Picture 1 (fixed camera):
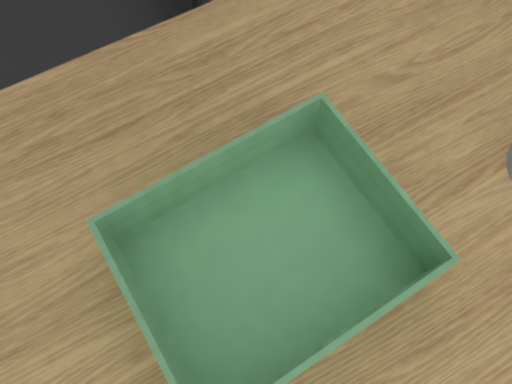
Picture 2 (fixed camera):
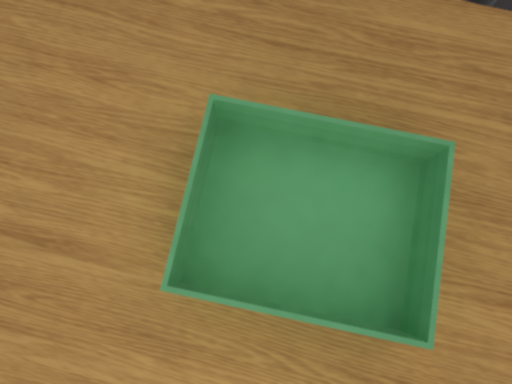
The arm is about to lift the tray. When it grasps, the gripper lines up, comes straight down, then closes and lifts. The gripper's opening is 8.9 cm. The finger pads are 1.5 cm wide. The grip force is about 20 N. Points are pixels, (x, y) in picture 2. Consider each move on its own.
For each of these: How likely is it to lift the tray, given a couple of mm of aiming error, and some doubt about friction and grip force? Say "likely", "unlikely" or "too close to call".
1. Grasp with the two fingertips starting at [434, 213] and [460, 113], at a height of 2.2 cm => unlikely
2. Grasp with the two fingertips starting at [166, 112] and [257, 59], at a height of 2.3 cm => unlikely
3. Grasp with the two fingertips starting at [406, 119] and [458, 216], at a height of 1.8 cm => unlikely
